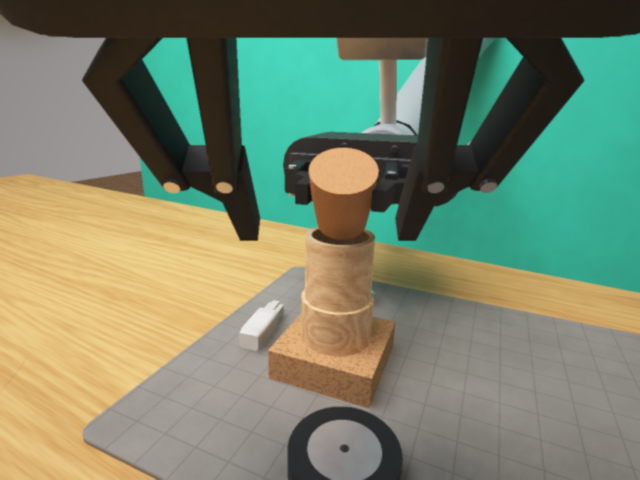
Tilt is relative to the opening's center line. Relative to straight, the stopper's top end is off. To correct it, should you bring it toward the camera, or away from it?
away
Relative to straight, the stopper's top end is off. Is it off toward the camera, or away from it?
toward
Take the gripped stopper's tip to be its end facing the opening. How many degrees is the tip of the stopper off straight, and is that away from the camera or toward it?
32°, away from the camera
